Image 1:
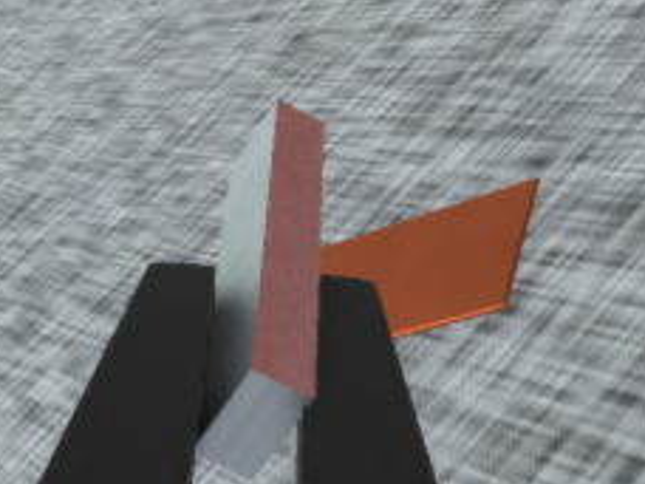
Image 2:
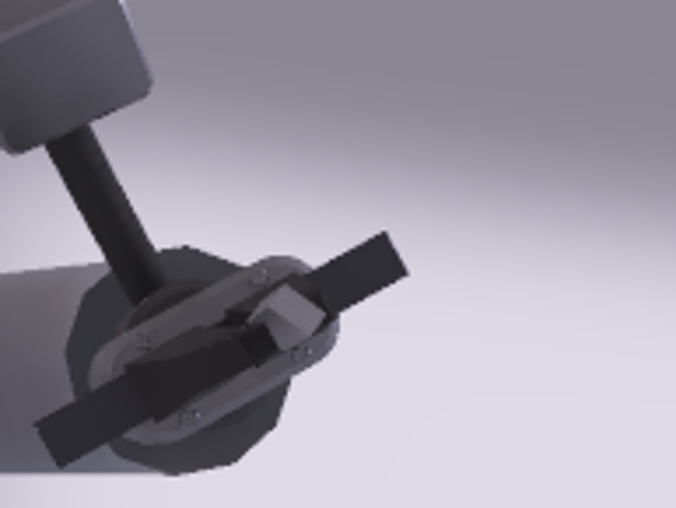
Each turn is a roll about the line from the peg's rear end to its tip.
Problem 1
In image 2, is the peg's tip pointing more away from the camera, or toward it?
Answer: Toward

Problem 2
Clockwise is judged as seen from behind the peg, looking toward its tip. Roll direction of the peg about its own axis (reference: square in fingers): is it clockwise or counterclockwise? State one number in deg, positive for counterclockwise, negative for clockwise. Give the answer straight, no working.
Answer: -25

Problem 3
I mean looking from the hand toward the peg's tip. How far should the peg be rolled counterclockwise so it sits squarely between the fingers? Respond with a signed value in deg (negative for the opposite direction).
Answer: 25
